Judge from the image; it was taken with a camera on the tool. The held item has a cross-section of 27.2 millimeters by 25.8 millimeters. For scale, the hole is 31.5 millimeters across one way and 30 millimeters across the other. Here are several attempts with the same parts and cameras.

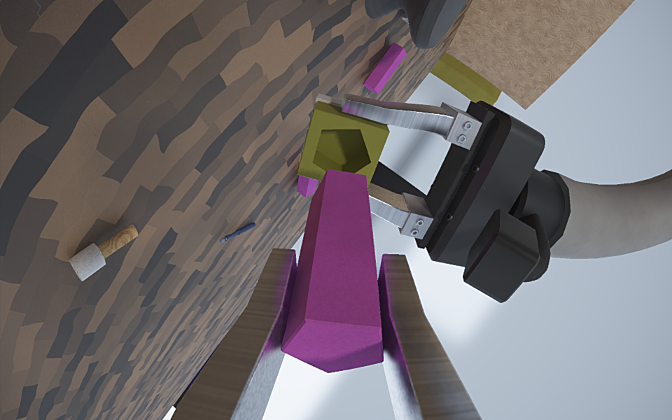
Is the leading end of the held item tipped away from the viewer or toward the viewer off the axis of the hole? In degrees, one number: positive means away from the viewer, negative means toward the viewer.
0

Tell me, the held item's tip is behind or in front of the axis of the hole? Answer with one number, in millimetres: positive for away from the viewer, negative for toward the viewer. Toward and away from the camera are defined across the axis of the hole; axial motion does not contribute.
7.9

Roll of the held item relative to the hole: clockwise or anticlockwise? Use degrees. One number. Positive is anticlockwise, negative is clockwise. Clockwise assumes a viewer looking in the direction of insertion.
-10
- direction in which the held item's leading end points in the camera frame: [0.04, -0.54, 0.84]
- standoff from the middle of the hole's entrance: 29.8 mm

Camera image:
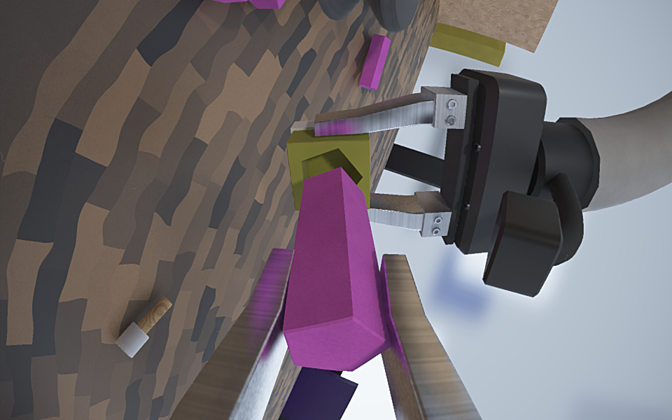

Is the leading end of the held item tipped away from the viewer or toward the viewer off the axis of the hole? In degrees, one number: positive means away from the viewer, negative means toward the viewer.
0

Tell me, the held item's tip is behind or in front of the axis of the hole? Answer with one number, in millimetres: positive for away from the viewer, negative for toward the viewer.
-0.5

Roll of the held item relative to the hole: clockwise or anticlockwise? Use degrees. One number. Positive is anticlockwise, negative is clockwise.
0
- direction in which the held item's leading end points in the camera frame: [-0.02, -0.54, 0.84]
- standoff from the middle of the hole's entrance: 17.4 mm

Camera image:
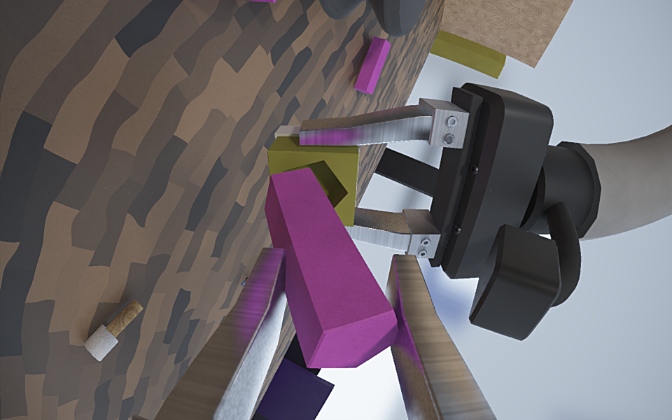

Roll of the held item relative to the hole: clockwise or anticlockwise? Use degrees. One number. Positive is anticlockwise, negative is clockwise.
-15
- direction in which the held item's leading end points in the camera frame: [-0.32, -0.54, 0.78]
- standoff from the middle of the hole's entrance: 6.9 mm

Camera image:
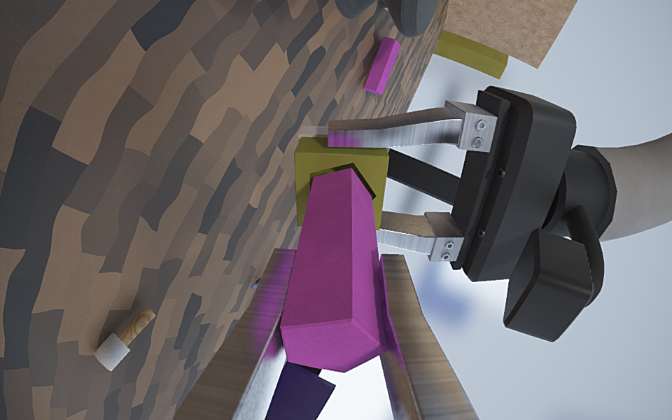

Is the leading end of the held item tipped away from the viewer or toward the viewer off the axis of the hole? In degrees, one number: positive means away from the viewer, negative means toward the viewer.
0

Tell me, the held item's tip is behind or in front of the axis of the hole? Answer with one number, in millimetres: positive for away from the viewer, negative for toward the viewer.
0.0

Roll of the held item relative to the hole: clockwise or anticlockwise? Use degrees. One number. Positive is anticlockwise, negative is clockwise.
0
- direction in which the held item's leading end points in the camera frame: [0.04, -0.54, 0.84]
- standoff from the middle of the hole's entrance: 0.1 mm

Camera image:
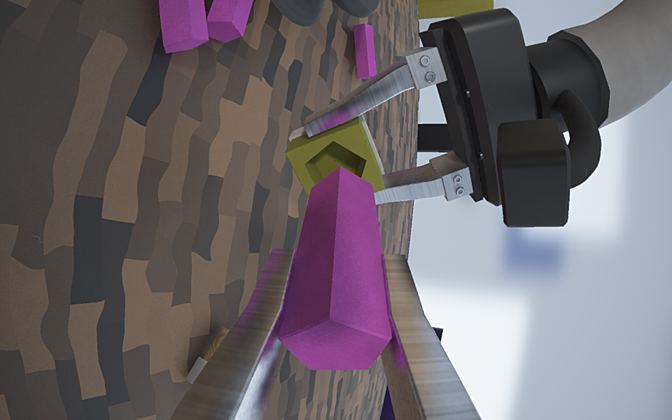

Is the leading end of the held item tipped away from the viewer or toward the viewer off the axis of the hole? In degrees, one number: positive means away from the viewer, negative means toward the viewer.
0

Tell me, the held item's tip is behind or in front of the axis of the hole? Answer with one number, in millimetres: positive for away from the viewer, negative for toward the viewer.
1.3

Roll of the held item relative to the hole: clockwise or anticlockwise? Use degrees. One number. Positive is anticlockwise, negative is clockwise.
0
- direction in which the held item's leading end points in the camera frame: [0.04, -0.54, 0.84]
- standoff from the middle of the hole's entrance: 21.4 mm

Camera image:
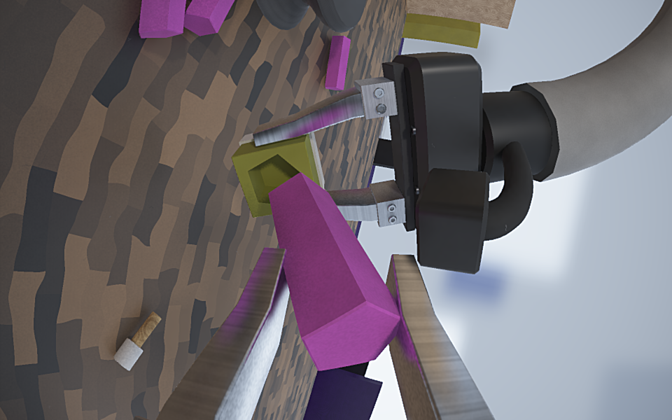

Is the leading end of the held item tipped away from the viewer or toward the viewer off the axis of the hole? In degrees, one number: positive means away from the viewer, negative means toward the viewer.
7

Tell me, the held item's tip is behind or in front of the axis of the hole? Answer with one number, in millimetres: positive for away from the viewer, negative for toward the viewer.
-7.3

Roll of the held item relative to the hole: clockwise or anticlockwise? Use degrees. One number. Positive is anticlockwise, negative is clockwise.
0
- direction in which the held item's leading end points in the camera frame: [-0.28, -0.47, 0.84]
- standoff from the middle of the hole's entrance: 25.0 mm

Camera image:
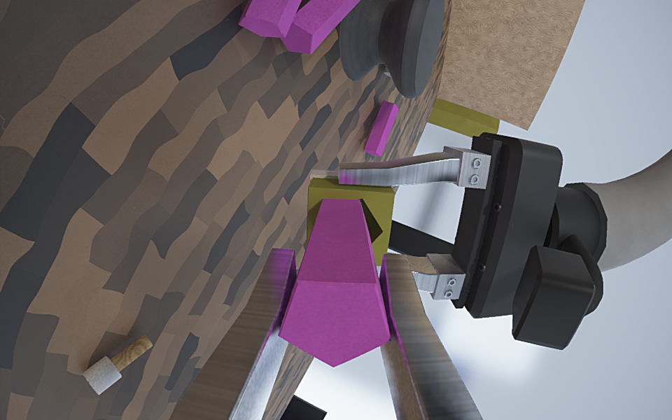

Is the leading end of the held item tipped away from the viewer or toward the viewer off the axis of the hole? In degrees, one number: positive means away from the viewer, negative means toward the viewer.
3

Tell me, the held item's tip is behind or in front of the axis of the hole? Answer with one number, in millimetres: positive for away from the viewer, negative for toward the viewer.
-3.6

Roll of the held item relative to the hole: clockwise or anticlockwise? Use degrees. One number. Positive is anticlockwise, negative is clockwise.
-16
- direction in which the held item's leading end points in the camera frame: [0.03, -0.27, 0.96]
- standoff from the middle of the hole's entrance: 0.8 mm

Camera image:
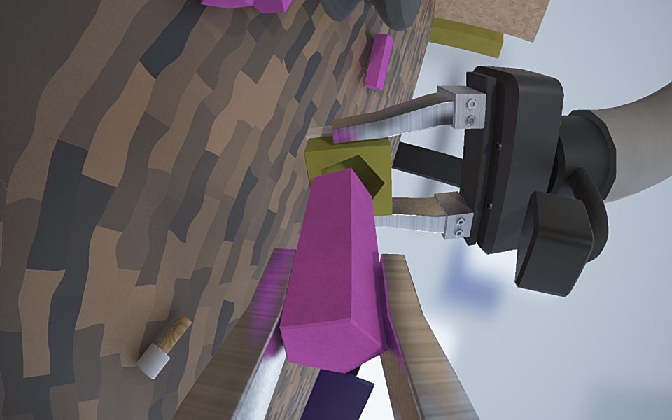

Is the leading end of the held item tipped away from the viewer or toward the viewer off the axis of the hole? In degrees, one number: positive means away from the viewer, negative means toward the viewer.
0

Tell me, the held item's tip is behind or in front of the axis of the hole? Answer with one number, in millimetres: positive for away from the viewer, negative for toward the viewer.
-1.6

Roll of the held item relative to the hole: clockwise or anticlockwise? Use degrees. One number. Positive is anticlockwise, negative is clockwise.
-7
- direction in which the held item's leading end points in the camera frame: [0.04, -0.54, 0.84]
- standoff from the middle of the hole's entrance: 11.6 mm
